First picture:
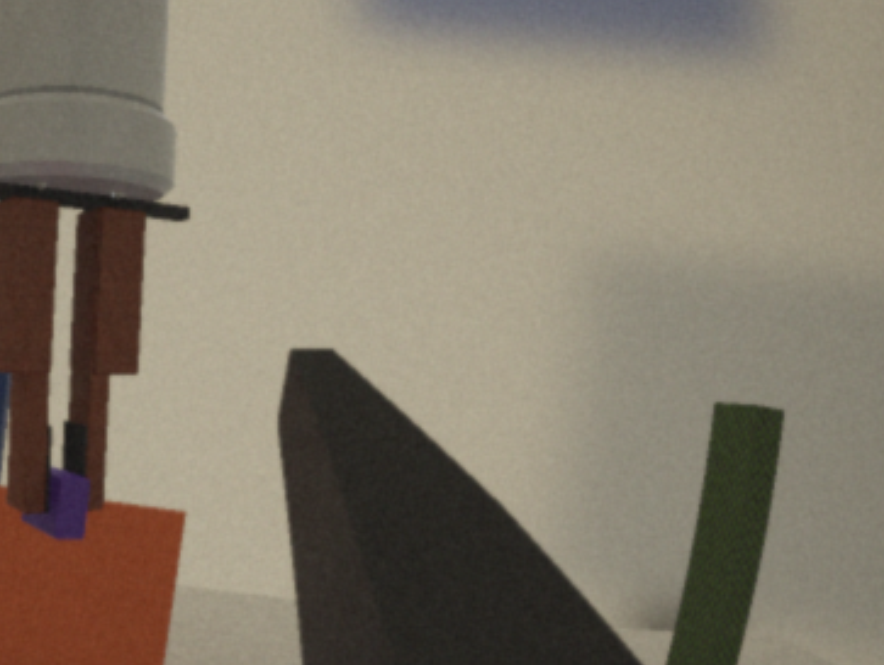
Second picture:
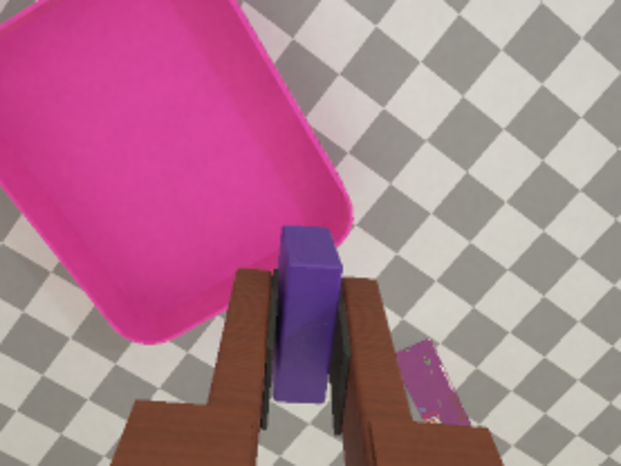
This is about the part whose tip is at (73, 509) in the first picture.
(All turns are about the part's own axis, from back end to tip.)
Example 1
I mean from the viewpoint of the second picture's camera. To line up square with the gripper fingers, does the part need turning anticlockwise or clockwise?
Clockwise

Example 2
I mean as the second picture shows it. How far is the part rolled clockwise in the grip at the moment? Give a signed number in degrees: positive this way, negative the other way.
-5

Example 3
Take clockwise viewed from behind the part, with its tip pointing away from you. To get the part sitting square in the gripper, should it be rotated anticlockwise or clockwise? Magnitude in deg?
5° clockwise
